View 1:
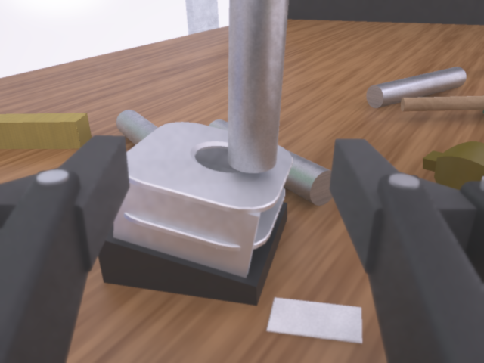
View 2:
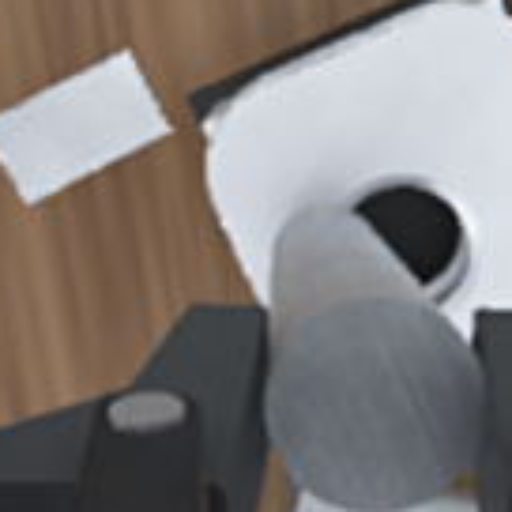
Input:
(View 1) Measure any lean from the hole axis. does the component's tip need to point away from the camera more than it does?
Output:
no

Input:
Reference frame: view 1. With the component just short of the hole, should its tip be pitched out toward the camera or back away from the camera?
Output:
Out toward the camera

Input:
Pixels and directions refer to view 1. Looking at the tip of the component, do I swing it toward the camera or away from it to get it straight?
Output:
Toward

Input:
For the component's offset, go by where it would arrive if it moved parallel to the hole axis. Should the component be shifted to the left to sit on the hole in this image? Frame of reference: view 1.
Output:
Yes

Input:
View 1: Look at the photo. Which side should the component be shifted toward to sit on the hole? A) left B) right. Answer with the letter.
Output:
A

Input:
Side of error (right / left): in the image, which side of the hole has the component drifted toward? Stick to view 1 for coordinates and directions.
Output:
Right

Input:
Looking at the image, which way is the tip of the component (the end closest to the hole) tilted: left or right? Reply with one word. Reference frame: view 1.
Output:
right

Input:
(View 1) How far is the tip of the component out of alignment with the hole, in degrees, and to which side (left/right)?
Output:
7.2 degrees, right

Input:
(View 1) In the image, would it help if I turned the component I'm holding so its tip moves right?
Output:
No

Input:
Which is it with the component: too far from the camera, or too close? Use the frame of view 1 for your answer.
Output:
Too close to the camera, 6.8 mm.

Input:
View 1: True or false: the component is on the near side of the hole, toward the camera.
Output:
True

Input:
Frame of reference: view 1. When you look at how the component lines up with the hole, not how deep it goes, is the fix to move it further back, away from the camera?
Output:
Yes
